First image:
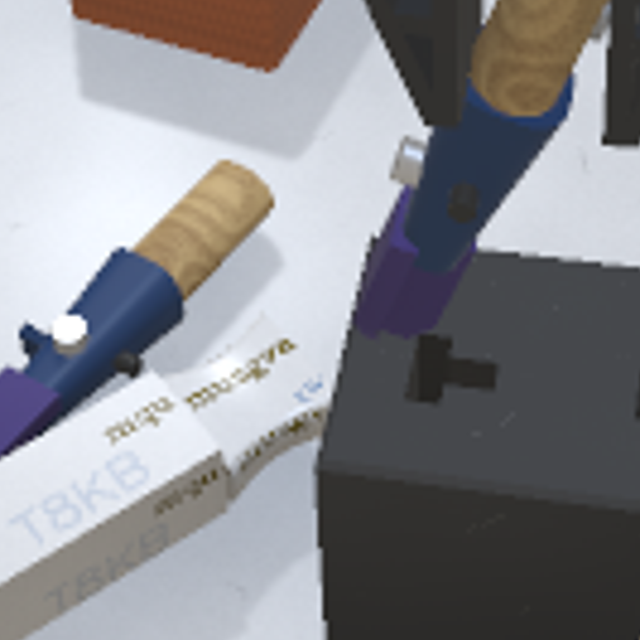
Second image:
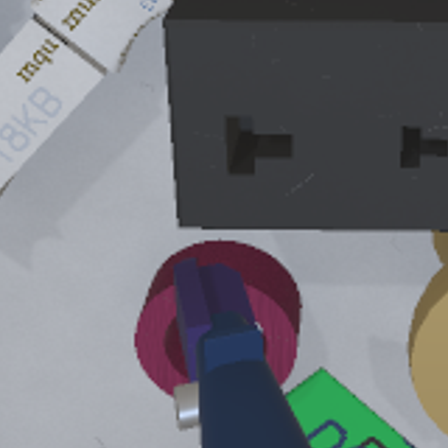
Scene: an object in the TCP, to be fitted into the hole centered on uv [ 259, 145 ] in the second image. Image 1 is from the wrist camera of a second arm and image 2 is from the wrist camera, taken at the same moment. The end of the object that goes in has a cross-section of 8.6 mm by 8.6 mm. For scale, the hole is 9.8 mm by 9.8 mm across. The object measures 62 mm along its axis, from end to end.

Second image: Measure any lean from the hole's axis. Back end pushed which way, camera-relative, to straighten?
Away from the camera.
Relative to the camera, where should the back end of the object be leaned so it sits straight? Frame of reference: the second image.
Away from the camera
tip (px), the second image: [203, 270]
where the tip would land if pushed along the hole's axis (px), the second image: [223, 198]
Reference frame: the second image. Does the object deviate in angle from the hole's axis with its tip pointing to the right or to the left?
left
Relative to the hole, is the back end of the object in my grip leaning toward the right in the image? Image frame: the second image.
Yes
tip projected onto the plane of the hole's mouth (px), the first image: [390, 429]
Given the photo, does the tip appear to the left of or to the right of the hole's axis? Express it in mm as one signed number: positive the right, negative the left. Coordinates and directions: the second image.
-3.2
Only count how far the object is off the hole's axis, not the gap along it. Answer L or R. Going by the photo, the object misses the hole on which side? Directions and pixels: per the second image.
L
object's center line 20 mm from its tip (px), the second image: [230, 370]
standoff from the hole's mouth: 17.5 mm
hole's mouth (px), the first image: [453, 371]
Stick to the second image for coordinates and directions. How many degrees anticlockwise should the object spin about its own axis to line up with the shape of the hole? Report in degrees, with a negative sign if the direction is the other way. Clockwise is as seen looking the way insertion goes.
0
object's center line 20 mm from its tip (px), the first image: [447, 207]
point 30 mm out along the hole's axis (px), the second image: [229, 272]
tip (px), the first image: [387, 326]
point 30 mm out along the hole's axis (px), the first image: [454, 188]
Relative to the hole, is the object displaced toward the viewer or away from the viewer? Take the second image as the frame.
Away from the viewer
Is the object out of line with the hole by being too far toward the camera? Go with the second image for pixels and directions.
No
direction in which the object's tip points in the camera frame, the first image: [-0.32, 0.68, 0.67]
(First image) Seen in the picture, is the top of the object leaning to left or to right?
right
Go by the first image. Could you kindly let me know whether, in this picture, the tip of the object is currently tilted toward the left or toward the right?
The tip is tilted toward the left.
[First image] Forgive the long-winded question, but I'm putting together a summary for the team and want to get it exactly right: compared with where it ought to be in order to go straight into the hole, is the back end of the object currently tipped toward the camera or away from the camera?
Toward
